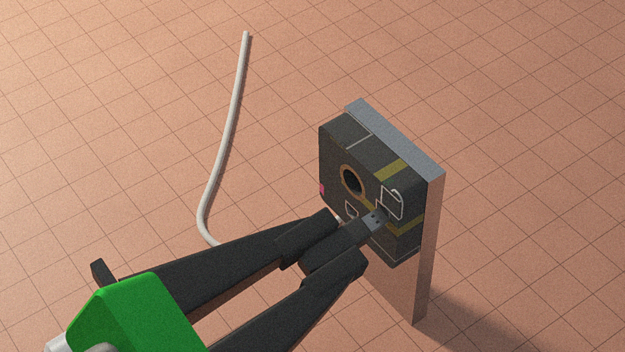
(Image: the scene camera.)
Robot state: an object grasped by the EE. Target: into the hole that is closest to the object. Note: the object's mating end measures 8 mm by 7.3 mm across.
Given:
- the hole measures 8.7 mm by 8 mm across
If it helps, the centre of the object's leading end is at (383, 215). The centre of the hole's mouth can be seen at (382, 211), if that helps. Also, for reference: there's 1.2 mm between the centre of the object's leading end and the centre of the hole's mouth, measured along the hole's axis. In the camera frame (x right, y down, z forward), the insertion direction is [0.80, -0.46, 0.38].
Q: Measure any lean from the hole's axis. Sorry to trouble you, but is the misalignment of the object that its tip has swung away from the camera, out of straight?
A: No
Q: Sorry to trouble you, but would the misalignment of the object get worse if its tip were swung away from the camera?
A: No
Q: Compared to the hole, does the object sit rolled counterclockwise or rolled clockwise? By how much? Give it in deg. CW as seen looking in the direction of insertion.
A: Can't tell exactly from this view: probably between 28° clockwise and 1° counterclockwise. A closer look or another angle would help.
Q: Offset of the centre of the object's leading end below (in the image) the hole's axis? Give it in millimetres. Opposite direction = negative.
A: 1.8
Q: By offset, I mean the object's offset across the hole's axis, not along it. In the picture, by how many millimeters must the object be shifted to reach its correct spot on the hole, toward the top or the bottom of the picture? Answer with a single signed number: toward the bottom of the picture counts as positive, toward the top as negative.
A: -1.8 mm
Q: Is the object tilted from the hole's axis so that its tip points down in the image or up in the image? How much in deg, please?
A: up, 1°
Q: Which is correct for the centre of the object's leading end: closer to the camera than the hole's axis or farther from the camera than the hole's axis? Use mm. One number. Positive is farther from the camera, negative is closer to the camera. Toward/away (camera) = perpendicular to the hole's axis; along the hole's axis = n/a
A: -0.2
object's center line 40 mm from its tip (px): (315, 259)
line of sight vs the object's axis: 67°
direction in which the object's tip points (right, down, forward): [0.80, -0.49, 0.35]
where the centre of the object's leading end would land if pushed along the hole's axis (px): (384, 214)
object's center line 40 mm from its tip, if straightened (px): (315, 257)
